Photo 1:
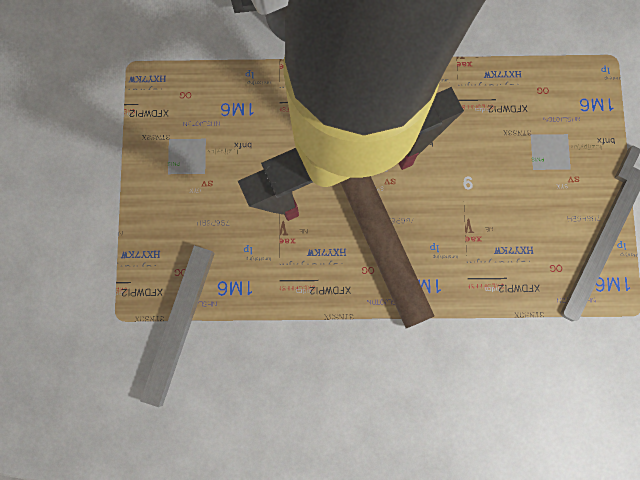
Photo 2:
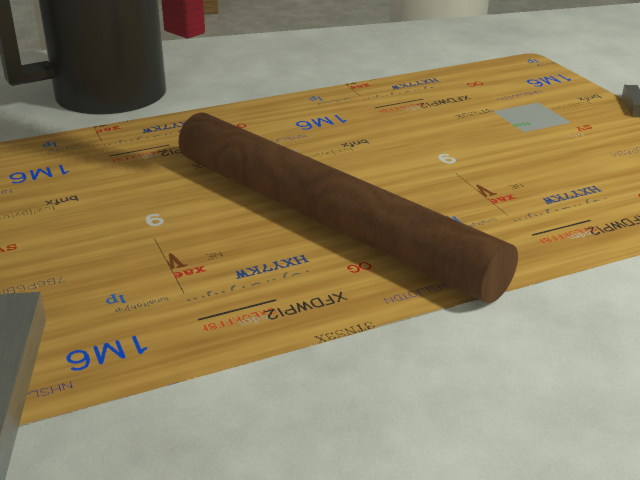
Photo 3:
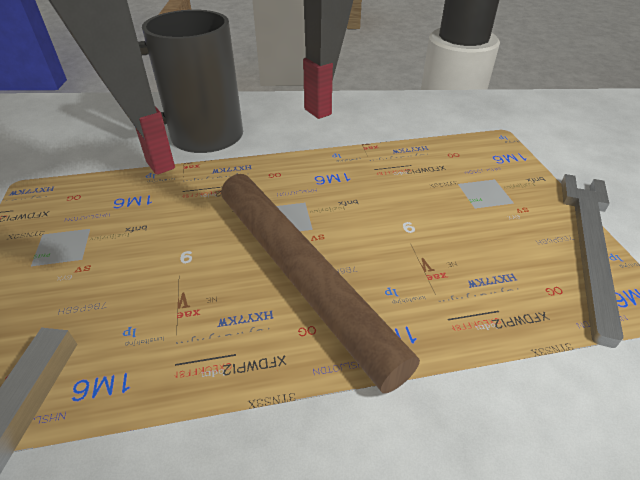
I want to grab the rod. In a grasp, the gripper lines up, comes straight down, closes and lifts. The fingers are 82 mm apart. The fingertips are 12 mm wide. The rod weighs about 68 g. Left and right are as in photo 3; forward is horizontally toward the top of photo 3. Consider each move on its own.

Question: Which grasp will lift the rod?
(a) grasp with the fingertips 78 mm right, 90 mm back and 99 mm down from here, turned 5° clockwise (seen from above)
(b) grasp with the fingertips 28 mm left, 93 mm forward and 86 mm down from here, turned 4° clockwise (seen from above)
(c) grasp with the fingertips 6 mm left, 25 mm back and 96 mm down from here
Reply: (a)
